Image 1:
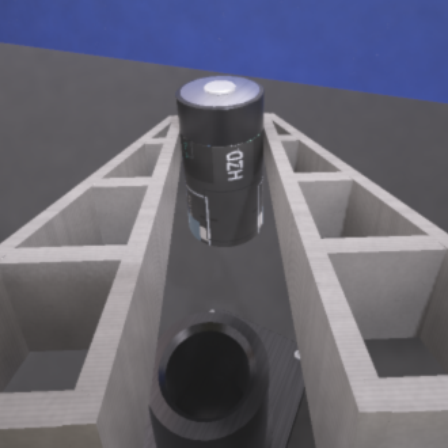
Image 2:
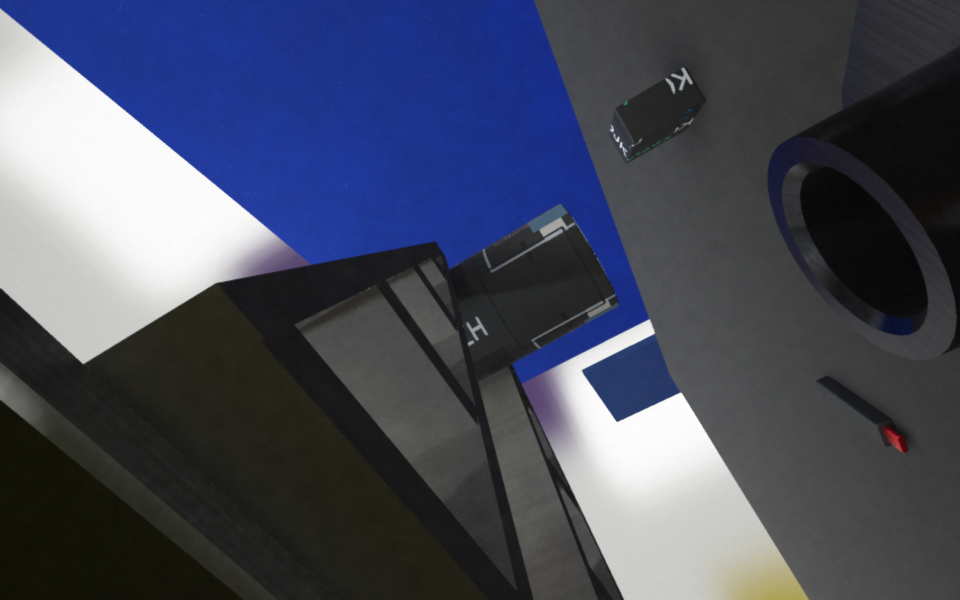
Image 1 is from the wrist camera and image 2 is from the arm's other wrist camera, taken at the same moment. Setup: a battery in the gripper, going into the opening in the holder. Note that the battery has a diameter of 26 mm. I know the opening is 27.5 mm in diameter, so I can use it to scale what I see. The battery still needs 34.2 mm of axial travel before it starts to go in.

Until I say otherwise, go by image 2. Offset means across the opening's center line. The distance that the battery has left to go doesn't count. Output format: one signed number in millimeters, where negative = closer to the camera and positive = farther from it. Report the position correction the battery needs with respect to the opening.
-22

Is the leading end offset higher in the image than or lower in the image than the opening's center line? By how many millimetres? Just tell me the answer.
21 mm higher

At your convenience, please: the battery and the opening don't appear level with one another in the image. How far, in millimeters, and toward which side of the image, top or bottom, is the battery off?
Toward the top, 21 mm

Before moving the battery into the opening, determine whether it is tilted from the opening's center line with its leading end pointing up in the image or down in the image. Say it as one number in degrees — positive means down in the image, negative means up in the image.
-1

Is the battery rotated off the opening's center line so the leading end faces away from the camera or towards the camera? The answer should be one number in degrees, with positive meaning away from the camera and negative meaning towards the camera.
1
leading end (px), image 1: x=225, y=220
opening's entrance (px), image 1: x=207, y=366
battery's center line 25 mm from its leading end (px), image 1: x=223, y=161
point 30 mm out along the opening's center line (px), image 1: x=203, y=301
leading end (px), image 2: x=590, y=253
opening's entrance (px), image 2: x=844, y=249
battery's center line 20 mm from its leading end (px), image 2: x=511, y=298
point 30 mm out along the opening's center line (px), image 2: x=671, y=334
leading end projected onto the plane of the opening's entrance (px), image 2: x=737, y=174
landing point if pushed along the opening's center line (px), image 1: x=227, y=288
